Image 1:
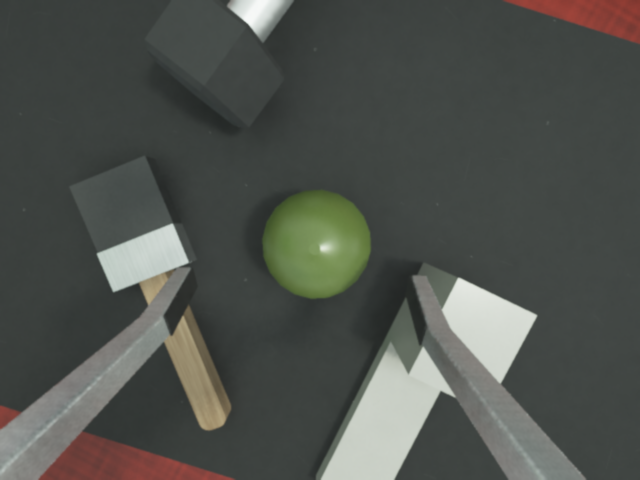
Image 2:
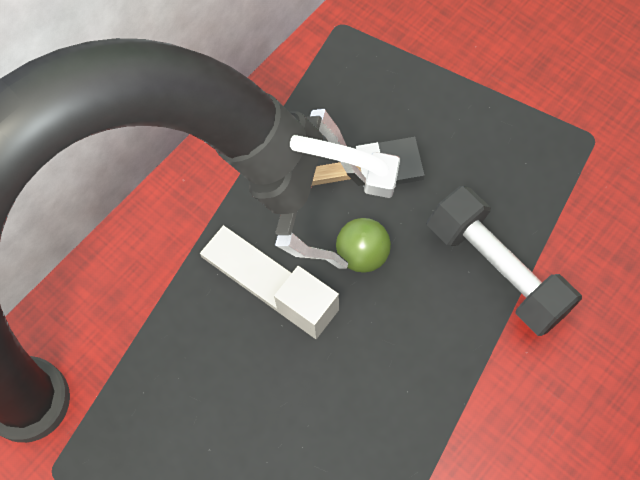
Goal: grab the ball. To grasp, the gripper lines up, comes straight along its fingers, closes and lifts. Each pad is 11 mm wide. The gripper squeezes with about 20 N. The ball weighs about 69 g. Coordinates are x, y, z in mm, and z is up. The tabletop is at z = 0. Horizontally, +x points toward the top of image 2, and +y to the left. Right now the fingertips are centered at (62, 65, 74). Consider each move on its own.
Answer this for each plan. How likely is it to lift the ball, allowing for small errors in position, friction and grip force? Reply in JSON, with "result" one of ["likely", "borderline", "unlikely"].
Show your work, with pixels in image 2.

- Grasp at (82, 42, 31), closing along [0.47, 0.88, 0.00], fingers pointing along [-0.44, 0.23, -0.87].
Open fingertips: (337, 205) and (410, 239)
Their height above the table: 31 mm
Way in: clear.
The fingers overlap it by 7 mm from their tips.
They only catch its edge, so the first finger pushes it aside.
Answer: {"result": "unlikely"}

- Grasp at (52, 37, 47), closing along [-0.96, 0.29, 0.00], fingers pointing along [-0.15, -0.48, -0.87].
Open fingertips: (366, 278) and (389, 204)
Their height above the table: 47 mm
Way in: clear.
The fingers overlap it by 18 mm from their tips.
They meet a corner or a slope.
That's too steep for friction to hold.
Answer: {"result": "unlikely"}

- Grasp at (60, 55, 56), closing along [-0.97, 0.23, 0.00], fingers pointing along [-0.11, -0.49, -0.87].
Open fingertips: (353, 270) and (371, 194)
Their height above the table: 56 mm
Way in: clear.
The fingers overlap it by 6 mm from their tips.
They meet a corner or a slope.
That's too steep for friction to hold.
Answer: {"result": "unlikely"}
